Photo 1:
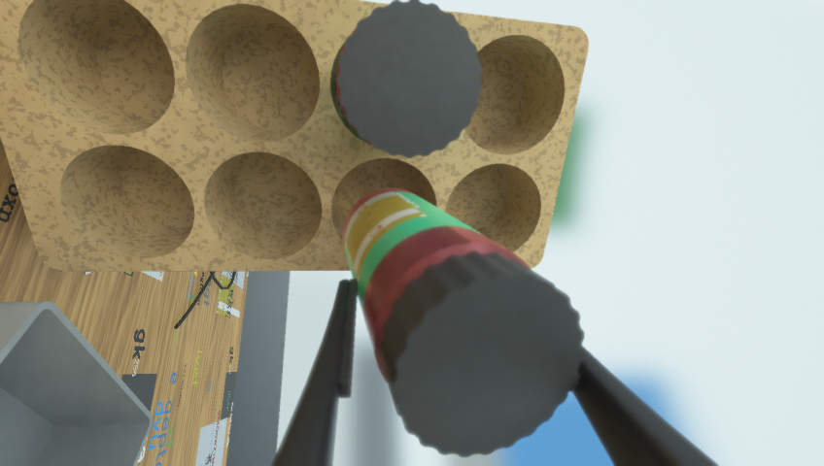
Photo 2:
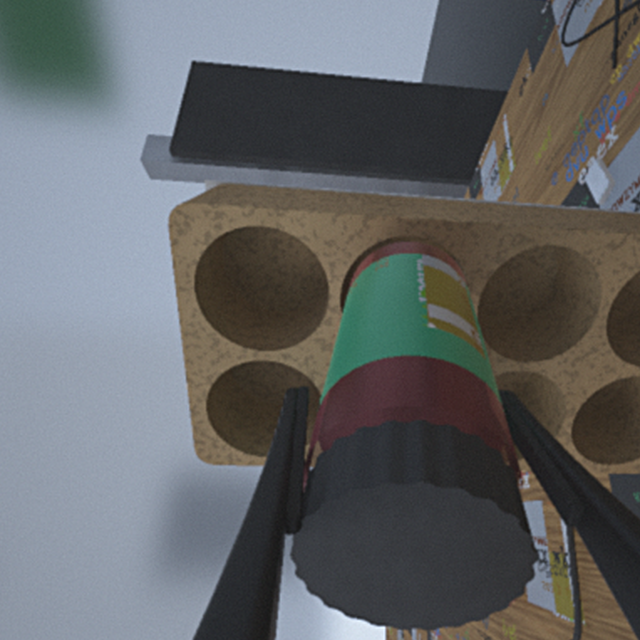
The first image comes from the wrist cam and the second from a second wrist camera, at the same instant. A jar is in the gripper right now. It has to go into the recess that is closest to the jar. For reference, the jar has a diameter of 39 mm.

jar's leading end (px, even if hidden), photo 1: (389, 233)
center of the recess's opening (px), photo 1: (385, 211)
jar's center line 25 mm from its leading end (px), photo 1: (403, 251)
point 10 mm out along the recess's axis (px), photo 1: (387, 218)
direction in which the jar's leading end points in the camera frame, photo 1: [-0.26, -0.26, 0.93]
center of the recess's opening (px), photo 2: (404, 300)
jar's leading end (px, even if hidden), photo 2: (408, 296)
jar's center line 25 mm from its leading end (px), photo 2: (408, 334)
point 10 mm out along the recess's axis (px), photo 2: (408, 310)
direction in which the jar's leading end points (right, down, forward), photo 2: [0.06, -0.50, 0.86]
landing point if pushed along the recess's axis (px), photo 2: (404, 284)
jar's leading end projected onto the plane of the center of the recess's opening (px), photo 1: (386, 224)
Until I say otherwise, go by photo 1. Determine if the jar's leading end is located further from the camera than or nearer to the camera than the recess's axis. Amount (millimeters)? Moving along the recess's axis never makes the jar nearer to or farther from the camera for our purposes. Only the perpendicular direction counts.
6.0 mm further
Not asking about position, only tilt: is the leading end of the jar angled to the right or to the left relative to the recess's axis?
left
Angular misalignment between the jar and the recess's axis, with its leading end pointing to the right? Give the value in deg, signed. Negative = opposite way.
-8
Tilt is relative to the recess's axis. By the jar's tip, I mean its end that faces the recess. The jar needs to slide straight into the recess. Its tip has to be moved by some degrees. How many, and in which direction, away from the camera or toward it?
4 degrees, toward the camera.
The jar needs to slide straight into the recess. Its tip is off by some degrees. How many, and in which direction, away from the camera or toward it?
4 degrees, away from the camera.
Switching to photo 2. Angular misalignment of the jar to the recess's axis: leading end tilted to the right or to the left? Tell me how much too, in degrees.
8 degrees right
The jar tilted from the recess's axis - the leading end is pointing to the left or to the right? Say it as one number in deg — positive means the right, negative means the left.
8
